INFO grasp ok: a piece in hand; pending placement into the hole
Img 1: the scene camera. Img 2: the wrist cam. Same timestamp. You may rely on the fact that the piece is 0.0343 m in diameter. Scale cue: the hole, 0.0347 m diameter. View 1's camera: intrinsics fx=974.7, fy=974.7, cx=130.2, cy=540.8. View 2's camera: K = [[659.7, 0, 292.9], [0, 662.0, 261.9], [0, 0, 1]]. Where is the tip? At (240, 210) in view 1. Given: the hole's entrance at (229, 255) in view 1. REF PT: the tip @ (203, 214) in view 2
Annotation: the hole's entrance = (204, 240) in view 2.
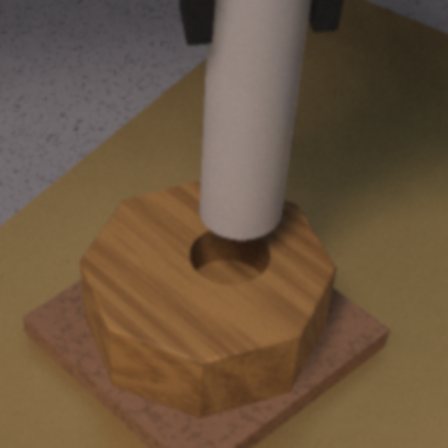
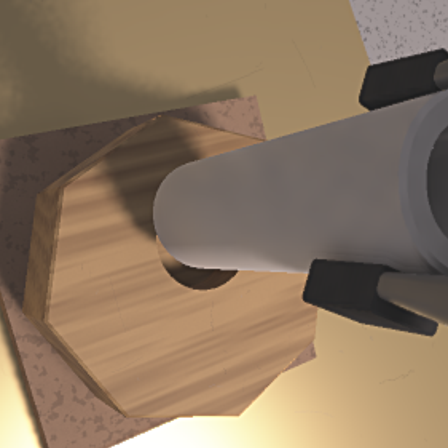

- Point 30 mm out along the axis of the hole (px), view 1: (234, 198)
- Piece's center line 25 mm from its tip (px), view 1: (245, 160)
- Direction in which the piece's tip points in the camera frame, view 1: [0.03, 0.50, 0.86]
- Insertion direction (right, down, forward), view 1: [0.03, 0.50, 0.86]
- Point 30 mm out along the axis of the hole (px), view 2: (244, 239)
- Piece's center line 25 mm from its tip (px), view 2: (240, 210)
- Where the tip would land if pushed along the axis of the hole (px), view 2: (184, 216)
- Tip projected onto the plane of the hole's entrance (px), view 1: (238, 238)

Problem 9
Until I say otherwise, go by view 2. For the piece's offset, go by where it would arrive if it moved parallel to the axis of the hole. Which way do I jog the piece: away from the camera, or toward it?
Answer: away

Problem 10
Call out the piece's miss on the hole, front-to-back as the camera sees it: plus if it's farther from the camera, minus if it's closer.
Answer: -6.5 mm

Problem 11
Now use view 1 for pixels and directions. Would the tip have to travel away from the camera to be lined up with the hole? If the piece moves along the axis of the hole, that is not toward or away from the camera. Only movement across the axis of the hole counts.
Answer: No

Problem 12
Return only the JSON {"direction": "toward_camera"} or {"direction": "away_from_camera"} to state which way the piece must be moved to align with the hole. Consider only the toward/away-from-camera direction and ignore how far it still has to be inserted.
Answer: {"direction": "toward_camera"}
